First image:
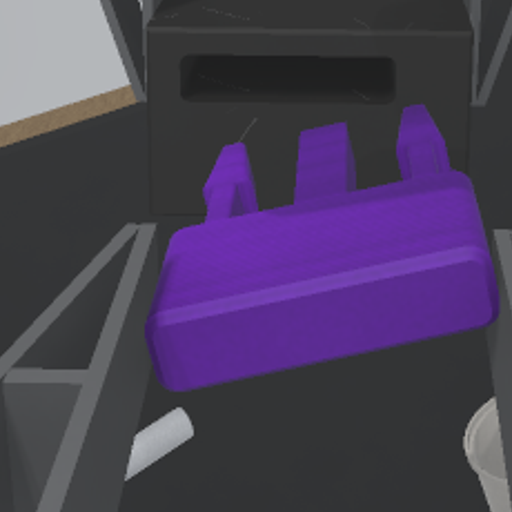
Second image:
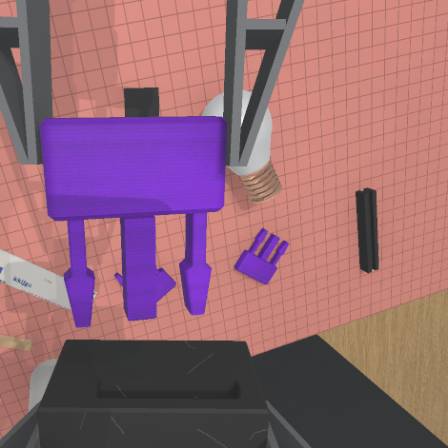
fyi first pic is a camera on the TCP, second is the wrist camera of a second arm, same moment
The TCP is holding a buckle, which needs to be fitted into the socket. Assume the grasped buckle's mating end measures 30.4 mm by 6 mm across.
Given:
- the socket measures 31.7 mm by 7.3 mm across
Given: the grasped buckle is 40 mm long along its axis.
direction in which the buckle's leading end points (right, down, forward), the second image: [0.01, 0.94, 0.33]
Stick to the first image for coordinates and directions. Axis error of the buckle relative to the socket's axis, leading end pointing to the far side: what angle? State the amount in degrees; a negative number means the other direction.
-1.0
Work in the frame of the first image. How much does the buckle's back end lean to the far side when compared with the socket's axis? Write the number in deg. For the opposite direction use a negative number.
1.0
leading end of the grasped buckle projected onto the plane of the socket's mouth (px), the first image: (330, 99)
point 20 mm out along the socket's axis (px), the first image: (278, 134)
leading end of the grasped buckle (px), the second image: (139, 314)
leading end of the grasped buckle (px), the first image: (328, 145)
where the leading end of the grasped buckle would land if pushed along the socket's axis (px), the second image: (140, 380)
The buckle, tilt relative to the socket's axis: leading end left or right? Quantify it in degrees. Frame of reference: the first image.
0.9° left
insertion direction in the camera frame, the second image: [-0.01, 0.94, 0.35]
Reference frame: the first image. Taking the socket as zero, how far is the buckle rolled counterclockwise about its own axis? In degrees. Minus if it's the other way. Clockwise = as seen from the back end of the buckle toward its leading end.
13.3
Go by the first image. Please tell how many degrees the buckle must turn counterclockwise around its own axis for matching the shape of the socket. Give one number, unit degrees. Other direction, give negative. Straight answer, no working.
-13.3
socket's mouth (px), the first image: (288, 79)
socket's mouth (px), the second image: (168, 388)
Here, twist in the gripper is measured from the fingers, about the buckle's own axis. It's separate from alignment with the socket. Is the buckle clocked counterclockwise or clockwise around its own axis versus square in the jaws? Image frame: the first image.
counterclockwise
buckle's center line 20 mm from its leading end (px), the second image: (137, 224)
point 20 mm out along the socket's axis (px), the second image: (169, 306)
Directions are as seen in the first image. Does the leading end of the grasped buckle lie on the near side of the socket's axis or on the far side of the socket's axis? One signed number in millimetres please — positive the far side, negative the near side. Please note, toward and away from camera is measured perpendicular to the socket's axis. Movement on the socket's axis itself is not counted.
2.4
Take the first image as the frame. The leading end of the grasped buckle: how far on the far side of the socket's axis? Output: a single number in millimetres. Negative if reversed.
2.4
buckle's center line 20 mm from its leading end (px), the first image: (325, 220)
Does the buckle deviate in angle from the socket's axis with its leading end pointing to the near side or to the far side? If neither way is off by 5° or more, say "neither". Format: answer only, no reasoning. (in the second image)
neither
